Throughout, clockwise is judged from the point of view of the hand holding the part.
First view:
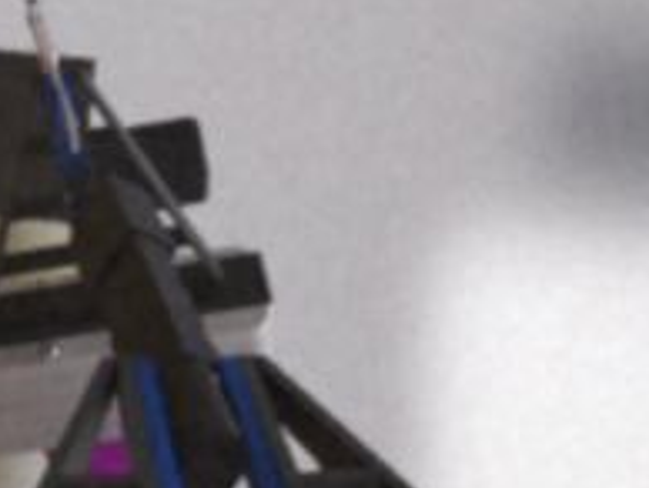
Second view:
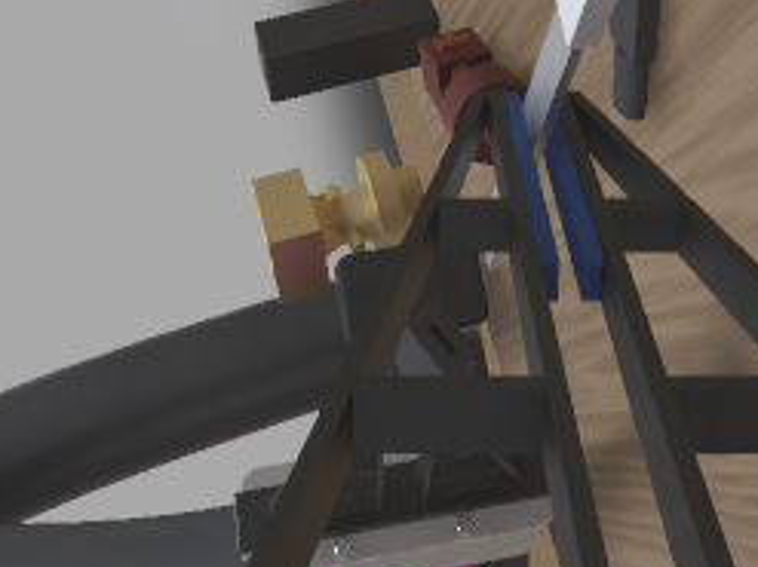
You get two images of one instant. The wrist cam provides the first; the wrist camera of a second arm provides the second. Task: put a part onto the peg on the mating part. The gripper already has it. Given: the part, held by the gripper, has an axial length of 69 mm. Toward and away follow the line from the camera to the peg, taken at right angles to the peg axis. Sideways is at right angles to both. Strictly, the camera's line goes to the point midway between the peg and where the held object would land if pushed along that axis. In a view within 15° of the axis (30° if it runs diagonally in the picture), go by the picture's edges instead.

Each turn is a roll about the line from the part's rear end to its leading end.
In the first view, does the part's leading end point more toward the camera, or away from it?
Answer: Away

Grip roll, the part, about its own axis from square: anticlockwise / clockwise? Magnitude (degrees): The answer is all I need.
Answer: Clockwise, 29.2°
